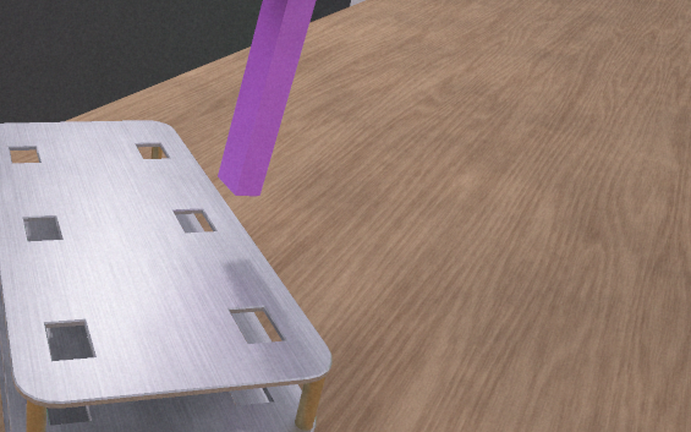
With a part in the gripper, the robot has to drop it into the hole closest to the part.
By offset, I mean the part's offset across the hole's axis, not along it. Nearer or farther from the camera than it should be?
nearer
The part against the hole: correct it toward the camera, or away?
away
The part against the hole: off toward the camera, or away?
toward the camera
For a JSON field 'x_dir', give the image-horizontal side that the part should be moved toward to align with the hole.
left
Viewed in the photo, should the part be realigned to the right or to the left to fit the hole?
Left
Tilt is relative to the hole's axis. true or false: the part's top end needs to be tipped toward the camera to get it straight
true
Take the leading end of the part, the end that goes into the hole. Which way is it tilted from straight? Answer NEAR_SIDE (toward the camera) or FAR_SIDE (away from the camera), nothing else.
NEAR_SIDE
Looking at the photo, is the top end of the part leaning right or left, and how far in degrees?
Right, 5°
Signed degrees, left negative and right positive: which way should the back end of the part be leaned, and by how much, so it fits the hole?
-5°
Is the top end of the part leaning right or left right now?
Right
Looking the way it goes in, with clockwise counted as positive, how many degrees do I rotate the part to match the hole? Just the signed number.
+5
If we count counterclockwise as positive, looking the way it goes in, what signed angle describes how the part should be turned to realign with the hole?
-5°
